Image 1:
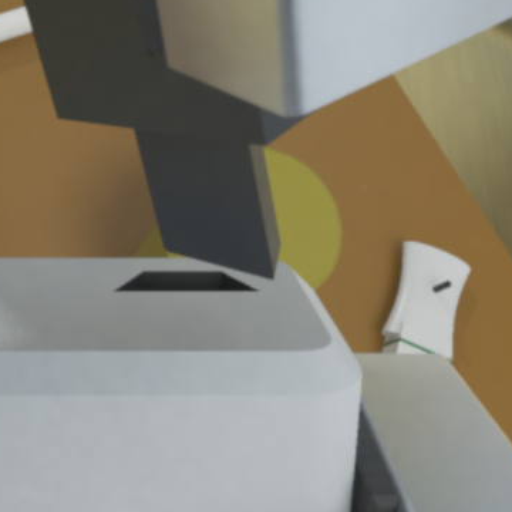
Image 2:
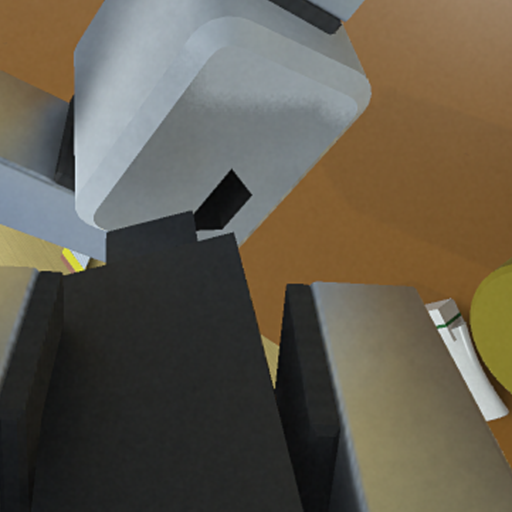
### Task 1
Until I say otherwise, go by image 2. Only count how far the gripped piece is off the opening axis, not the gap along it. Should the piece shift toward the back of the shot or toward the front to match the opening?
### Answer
Toward the back
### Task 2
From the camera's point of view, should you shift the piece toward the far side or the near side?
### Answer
The far side
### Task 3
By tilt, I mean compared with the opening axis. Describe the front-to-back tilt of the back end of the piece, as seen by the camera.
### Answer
Leaning toward the camera
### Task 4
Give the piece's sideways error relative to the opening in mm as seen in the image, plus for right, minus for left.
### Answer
-7.7 mm
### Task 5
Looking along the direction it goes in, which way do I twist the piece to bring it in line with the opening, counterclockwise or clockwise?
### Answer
Twist it 46° counterclockwise.
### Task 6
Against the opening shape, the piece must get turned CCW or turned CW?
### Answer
CCW
